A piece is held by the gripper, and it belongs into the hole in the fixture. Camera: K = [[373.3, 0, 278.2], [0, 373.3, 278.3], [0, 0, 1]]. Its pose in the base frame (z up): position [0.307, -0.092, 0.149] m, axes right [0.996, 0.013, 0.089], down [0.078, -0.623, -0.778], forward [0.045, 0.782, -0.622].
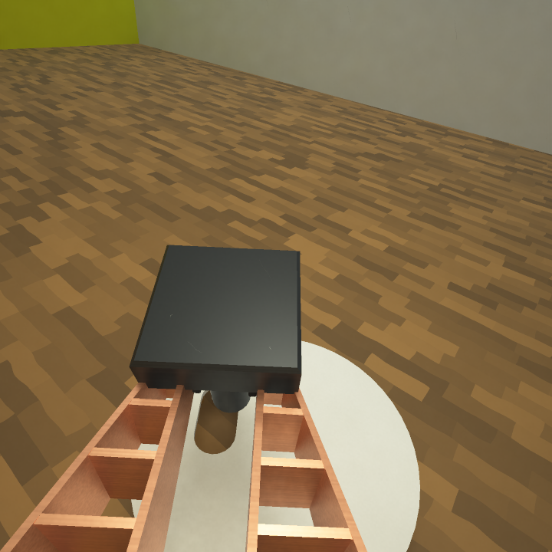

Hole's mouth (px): (217, 415)
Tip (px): (233, 372)
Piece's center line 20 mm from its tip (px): (230, 341)
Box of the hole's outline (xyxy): [194, 383, 239, 453]
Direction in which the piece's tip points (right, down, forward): [-0.04, 0.64, 0.76]
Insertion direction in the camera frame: [-0.09, 0.78, 0.62]
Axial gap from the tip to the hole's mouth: 28.2 mm
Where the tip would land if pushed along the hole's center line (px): (232, 418)
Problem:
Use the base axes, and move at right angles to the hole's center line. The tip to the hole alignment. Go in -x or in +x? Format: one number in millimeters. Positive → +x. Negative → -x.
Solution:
-5.8
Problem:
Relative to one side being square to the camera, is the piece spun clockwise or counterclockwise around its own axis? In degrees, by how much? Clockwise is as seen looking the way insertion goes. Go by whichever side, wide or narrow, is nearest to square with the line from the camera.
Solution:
12 degrees clockwise
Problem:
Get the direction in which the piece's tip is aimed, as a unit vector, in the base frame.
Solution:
[0.04, 0.20, -0.98]
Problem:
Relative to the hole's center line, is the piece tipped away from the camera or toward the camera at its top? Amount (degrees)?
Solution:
11 degrees toward
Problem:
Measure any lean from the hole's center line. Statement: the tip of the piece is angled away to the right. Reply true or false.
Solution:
true
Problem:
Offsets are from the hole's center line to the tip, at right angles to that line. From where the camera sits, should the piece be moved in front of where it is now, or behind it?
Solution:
behind
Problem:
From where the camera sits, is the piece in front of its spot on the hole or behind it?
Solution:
in front
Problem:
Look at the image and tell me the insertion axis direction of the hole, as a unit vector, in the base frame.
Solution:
[0.00, 0.00, -1.00]
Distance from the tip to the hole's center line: 5.9 mm
